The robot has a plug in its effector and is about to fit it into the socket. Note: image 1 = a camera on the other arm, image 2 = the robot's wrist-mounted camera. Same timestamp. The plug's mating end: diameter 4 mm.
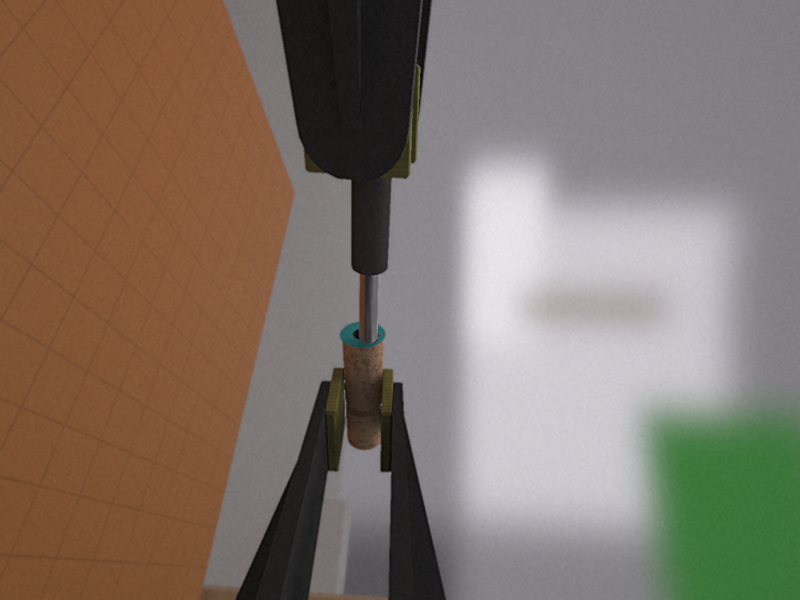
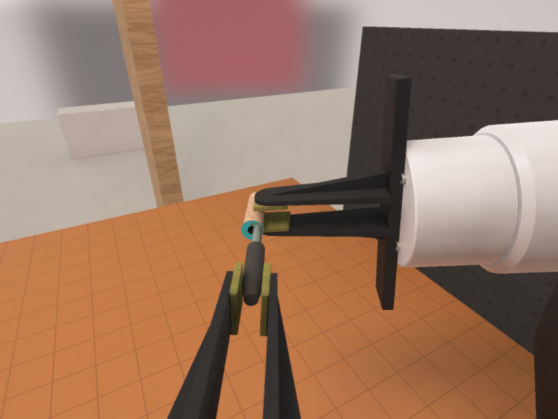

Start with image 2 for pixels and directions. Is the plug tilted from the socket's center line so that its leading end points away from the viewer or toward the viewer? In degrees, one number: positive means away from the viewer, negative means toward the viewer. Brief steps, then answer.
If it were straight, the plug would be seen about 30° from end-on
It's seen about 28° from end-on
Its rear end leans 30 - 28 = 2° toward the viewer, so its leading end points away from the viewer
So: 2

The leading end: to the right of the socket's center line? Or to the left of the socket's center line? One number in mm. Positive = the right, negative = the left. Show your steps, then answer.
Leading end at x=258, y=227, socket at x=252, y=230
Gap along the axis ≈ 0.6 mm
Pushed straight in, it lands at x=258, y=227
Its miss has a component of 5.2 px to the right
Scale that way ≈ 2.24 px/mm
Offset = 5.2 / 2.24 = 2.3 mm
So: 2.3

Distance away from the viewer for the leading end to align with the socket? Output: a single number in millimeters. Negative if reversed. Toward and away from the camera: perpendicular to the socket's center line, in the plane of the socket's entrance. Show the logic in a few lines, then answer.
Image 2: leading end at x=258, y=227, socket at x=252, y=230
Image 1: leading end at x=368, y=339, socket at x=362, y=334
Let g be the gap along the axis, d the offset away from image 2's camera, and s the offset to the right in image 2
s ≈ 2.3 mm
In image 2 it looks -1.5 mm out along the axis: 0.51 g + 0.86 d - 0.01 s = -1.5
In image 1 it looks -1.2 mm out along the axis: 0.82 g + 0.19 d - 0.54 s = -1.2
Solving: g = 0.5 mm, d = -2.0 mm
So: 2.0

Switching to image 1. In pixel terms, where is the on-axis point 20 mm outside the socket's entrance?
x=360, y=252

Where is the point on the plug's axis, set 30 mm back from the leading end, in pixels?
x=370, y=208

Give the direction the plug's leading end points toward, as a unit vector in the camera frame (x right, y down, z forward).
[-0.06, 0.83, 0.55]

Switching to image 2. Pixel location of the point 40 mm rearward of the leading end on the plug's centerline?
x=252, y=283

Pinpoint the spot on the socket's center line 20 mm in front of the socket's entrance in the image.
x=248, y=255

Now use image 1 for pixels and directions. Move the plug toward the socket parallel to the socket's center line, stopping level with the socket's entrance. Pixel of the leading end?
x=368, y=341

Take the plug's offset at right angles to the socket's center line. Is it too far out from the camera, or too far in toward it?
Too far in toward the camera, 2.8 mm.

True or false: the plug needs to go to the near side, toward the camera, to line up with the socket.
False

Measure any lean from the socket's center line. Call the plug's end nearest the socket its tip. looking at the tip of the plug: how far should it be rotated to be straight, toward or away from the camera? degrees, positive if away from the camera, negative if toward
-2°

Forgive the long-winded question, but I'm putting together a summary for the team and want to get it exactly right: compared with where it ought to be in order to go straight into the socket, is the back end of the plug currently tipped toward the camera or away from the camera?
Toward
